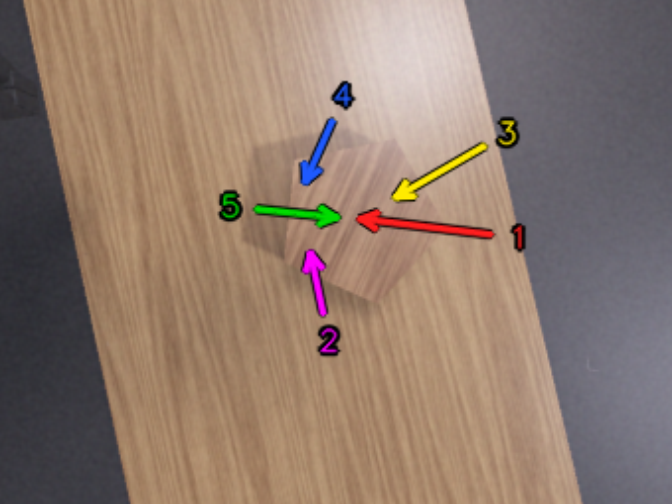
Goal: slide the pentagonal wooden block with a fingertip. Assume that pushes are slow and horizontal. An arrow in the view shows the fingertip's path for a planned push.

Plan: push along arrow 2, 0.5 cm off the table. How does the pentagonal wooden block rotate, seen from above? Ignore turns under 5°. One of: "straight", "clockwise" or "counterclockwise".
clockwise
